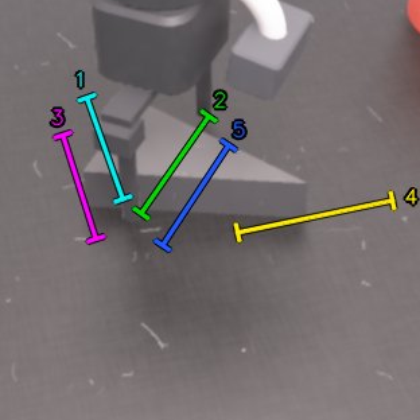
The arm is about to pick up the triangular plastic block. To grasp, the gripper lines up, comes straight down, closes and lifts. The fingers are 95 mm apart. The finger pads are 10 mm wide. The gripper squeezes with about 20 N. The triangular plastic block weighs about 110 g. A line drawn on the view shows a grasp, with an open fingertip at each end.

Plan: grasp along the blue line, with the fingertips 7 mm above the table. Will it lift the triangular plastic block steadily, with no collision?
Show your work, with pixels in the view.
Open fingertips: [162, 245] and [228, 145]
Way in: clear.
The fingers overlap it by 20 mm from their tips.
Width at the pads: 37 mm
Once gripped, the pads press on it about 15° from head-on.
Weight: about 110 g
Center of mass: [175, 167], 18 mm horizontally from the middle of where it's gripped
The pads can hold that.
Answer: Yes.
